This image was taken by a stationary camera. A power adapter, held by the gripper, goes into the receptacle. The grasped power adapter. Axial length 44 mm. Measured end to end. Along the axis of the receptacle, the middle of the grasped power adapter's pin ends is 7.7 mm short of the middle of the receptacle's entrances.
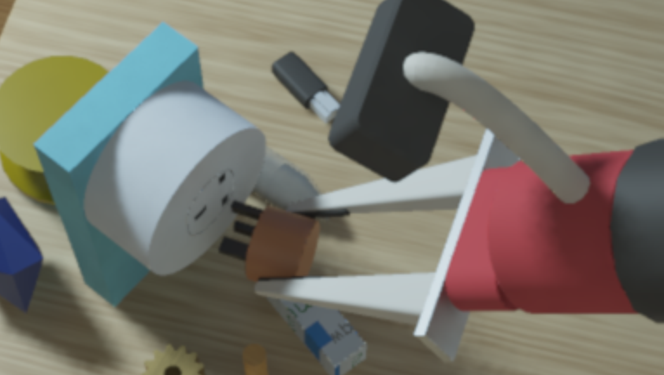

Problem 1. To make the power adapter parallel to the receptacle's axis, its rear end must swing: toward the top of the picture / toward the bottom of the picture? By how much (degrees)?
19 degrees down

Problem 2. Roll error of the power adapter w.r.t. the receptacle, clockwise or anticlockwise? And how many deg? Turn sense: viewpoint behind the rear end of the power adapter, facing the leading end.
0 degrees

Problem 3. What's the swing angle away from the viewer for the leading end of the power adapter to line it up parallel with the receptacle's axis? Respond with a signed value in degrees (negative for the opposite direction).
+7

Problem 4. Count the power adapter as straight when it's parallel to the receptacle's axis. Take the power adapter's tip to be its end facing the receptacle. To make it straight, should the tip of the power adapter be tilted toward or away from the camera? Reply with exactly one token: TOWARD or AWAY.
AWAY

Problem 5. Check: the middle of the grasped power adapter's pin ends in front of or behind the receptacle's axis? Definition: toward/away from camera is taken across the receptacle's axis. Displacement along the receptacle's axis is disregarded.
behind
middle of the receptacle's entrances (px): (210, 202)
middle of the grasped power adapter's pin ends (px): (226, 231)
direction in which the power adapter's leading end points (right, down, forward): [-0.94, -0.30, 0.13]
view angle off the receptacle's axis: 69 degrees
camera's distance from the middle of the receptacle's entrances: 68.2 cm
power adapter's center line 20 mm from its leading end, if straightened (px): (256, 254)
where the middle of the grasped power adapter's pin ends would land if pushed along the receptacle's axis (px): (214, 223)
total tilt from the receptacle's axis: 20 degrees
